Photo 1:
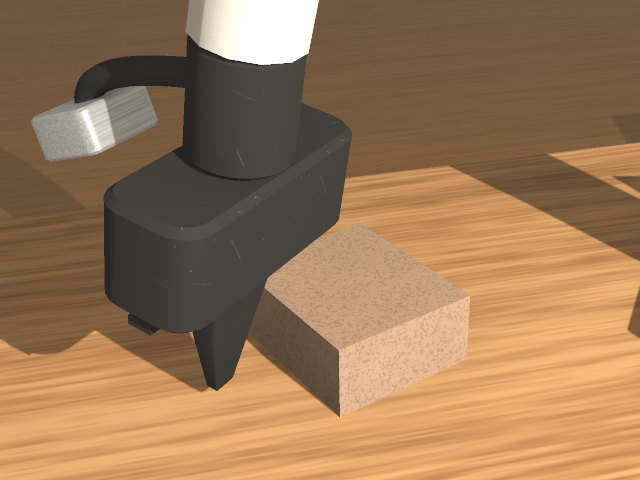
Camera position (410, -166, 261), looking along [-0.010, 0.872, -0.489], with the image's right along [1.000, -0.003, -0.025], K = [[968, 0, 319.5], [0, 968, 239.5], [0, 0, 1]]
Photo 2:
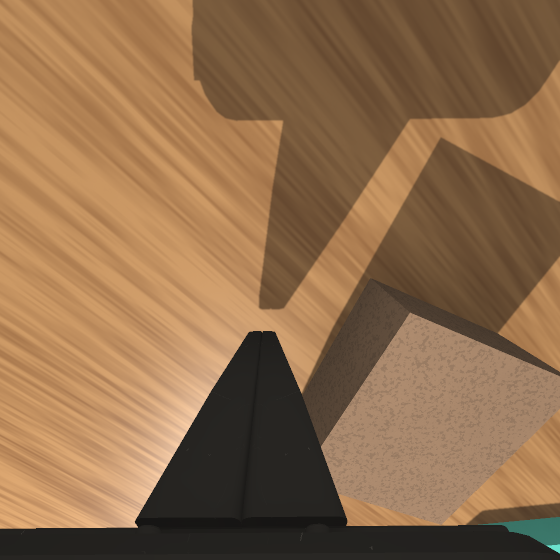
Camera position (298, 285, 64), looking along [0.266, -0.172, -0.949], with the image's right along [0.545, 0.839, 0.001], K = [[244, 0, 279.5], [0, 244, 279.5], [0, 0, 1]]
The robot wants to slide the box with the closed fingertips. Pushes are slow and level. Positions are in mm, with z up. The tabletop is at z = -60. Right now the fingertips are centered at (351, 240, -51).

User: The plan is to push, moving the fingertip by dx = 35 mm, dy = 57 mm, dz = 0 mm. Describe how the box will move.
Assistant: It slides, and turns clockwise by about 25° (seen from above).

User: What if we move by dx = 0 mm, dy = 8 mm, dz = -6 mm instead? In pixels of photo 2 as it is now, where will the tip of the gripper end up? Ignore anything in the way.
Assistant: (274, 322)

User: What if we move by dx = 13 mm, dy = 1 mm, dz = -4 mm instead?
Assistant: (277, 347)
